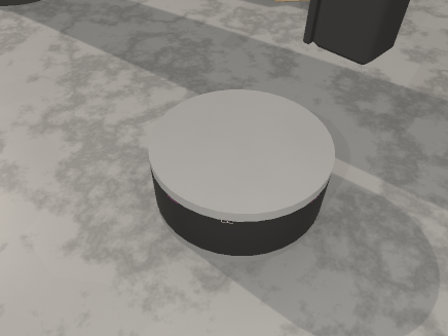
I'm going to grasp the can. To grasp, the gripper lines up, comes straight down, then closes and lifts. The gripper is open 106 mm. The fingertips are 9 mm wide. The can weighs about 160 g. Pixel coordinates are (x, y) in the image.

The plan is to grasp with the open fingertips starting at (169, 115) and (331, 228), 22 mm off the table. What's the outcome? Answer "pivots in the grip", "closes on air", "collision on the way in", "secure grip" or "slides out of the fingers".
secure grip
